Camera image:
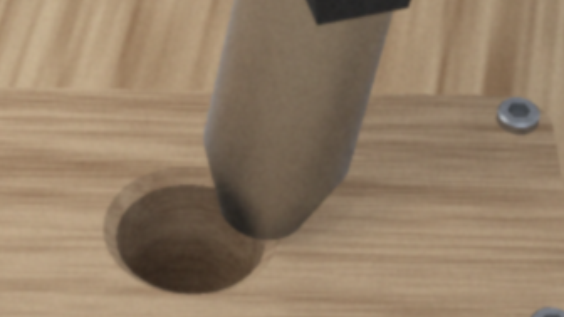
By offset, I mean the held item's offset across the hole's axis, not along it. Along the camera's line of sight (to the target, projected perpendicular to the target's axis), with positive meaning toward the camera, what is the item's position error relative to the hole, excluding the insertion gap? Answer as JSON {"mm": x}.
{"mm": -3}
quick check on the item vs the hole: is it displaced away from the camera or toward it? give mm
away from the camera, 3 mm
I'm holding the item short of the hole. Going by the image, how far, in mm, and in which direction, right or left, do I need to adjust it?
10 mm, left
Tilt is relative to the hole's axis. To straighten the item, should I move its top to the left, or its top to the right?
Top to the left
